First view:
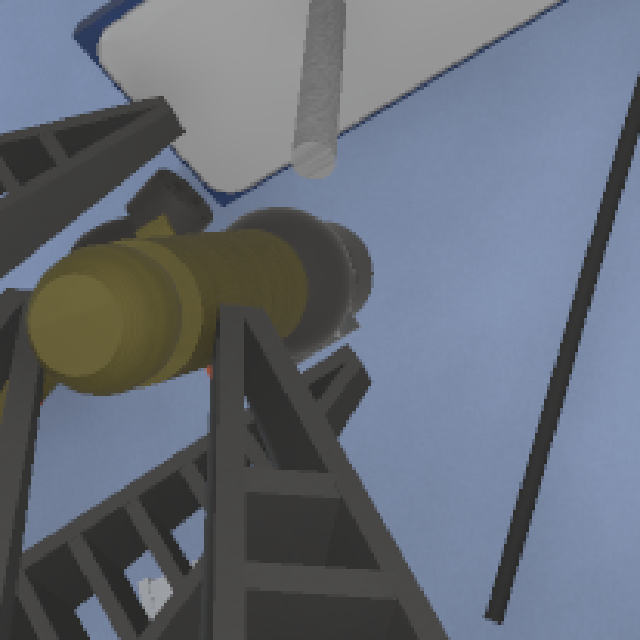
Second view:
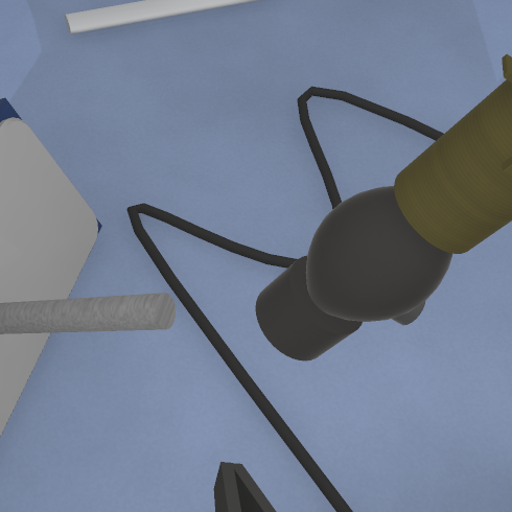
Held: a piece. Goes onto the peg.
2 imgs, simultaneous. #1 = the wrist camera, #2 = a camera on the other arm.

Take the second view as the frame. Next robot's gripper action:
Swing the piece's rear end 27 deg toward the bottom of the picture and 23 deg further from the camera, pivoting on its leading end. Shift the piece 2.5 mm toward the top of the picture and 3.0 mm nearer to the camera. Then guide it straight on.
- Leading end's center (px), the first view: [322, 273]
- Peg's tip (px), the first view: [313, 161]
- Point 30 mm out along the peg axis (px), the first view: [299, 299]
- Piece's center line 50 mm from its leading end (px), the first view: [183, 302]
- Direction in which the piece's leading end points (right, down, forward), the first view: [0.31, 0.12, 0.94]
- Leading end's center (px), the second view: [290, 322]
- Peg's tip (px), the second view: [165, 311]
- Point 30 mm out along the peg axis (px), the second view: [345, 303]
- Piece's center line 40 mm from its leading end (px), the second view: [507, 154]
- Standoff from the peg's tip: 20.4 mm
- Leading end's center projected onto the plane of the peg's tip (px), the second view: [176, 326]
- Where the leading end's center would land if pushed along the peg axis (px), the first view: [329, 182]
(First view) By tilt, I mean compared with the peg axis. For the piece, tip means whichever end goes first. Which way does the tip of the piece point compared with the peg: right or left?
Right
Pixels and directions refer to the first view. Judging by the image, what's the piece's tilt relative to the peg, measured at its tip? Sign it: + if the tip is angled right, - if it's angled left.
15°
